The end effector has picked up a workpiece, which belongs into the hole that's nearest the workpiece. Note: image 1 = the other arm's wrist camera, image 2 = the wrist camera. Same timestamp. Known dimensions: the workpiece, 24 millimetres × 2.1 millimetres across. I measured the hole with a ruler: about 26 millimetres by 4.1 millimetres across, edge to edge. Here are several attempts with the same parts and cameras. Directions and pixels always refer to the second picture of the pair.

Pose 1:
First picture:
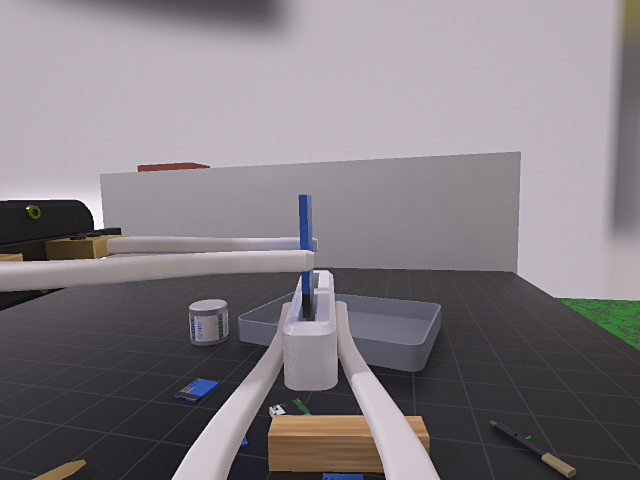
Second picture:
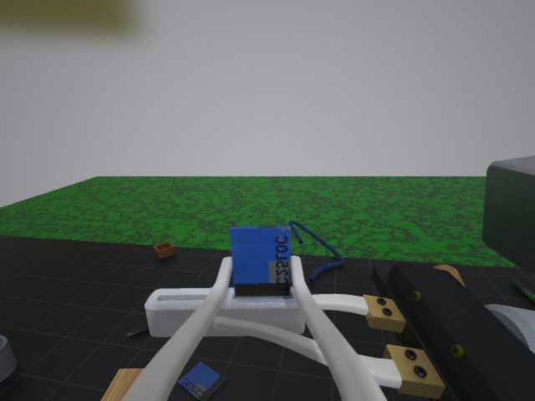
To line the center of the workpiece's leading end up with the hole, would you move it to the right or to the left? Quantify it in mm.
0 mm

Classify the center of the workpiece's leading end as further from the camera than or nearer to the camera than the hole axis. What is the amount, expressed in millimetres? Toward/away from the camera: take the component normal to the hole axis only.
0 mm

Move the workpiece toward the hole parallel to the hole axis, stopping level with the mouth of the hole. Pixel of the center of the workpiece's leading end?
[262, 295]

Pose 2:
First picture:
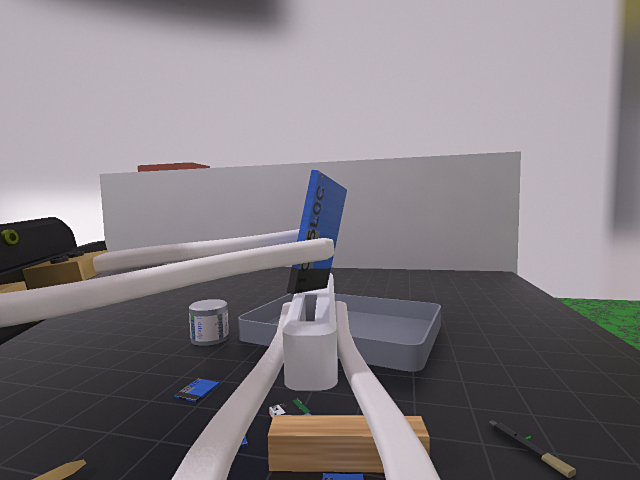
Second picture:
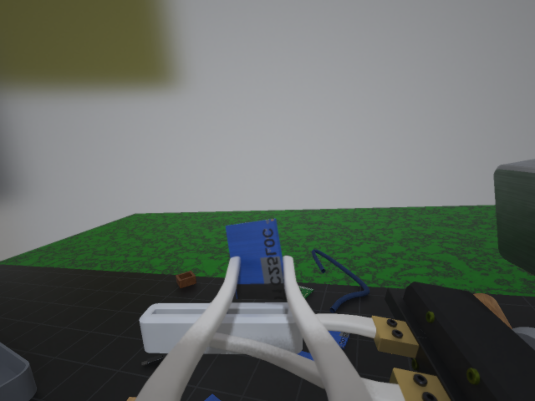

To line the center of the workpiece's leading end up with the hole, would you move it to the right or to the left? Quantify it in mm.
Left, 3 mm

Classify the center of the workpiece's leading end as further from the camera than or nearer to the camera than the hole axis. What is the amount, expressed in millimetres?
0 mm

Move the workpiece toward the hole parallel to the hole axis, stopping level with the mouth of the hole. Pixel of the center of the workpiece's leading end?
[262, 310]

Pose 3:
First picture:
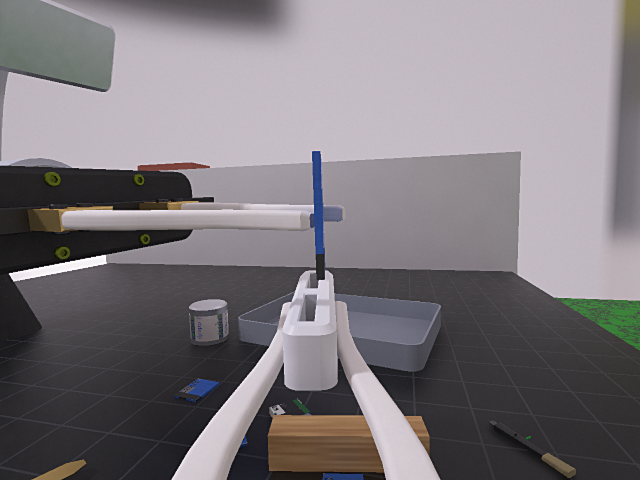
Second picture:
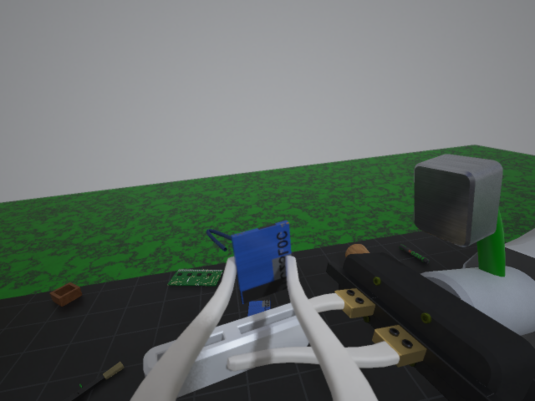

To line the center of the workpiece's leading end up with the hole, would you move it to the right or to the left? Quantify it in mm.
Left, 1 mm

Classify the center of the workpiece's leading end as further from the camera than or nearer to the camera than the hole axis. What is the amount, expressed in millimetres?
Further, 4 mm

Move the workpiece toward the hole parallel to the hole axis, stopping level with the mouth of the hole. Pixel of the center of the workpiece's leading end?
[269, 313]

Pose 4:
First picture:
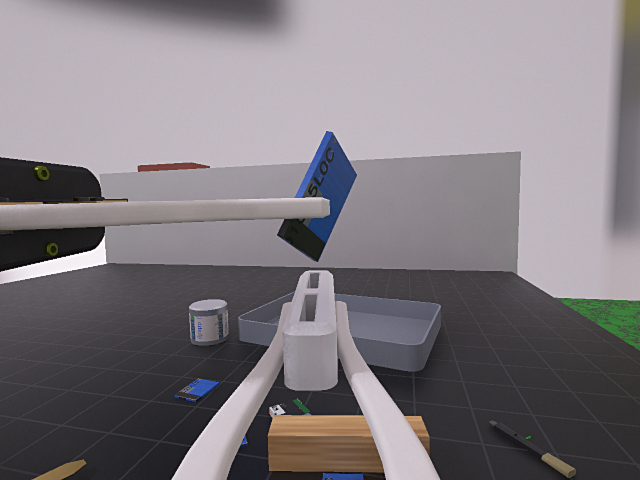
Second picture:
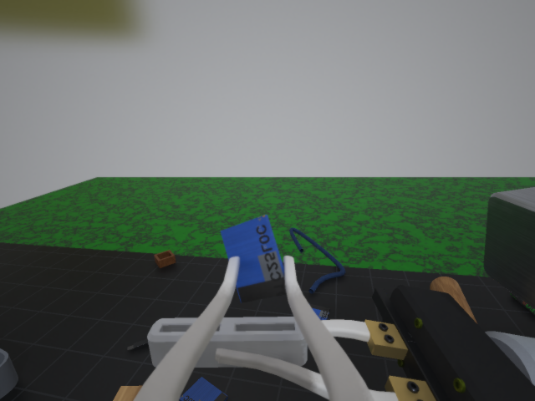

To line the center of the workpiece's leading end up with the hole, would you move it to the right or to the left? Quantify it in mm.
0 mm

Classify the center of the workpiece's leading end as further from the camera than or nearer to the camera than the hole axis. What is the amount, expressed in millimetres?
Nearer, 2 mm

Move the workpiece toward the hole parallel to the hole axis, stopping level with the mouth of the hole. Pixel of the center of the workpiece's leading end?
[266, 330]
